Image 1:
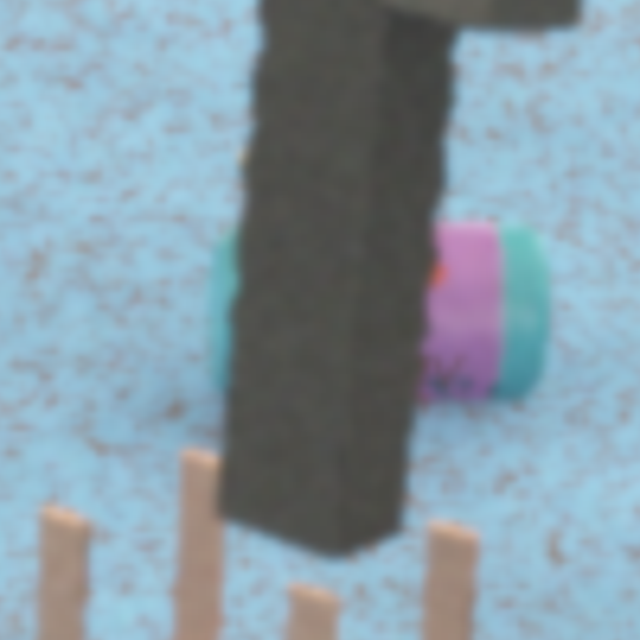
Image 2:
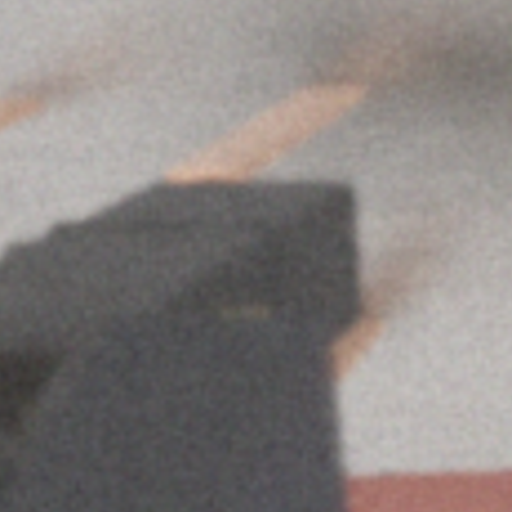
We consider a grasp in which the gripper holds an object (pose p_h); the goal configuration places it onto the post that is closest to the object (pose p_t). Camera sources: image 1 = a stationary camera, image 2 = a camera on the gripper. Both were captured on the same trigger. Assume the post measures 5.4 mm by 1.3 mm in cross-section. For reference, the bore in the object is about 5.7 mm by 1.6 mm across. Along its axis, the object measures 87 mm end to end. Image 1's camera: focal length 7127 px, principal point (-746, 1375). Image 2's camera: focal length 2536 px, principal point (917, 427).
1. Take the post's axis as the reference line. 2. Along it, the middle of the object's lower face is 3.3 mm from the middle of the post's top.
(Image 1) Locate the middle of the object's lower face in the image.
(307, 527)
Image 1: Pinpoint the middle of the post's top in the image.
(315, 588)
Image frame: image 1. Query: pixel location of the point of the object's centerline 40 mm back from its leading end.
(352, 98)
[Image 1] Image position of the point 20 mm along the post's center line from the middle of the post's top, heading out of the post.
(328, 373)
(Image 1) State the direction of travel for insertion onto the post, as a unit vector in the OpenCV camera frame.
[0.01, 0.89, 0.46]
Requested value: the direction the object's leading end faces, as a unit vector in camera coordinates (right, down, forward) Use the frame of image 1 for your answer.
[-0.02, 0.87, 0.49]
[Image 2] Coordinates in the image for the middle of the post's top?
(200, 180)
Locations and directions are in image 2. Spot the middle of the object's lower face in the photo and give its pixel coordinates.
(259, 251)
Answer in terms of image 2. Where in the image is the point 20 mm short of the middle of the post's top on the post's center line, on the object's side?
(118, 234)
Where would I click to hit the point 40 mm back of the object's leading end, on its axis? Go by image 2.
(49, 395)
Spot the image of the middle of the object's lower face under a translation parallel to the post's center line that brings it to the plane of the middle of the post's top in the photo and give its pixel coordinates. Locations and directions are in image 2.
(270, 242)
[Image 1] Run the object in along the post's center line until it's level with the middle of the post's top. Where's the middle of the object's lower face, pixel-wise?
(305, 562)
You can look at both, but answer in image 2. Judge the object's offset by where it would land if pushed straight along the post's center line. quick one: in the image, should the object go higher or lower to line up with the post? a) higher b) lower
a
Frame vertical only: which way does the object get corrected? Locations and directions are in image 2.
Toward the top
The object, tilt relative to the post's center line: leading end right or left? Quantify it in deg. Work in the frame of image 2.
Right, 3°
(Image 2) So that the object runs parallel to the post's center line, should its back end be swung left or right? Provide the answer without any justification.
Right
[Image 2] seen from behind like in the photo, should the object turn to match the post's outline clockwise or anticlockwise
anticlockwise
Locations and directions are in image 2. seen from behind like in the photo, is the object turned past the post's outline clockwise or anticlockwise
clockwise
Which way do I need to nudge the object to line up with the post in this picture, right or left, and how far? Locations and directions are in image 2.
Left, 4.6 mm
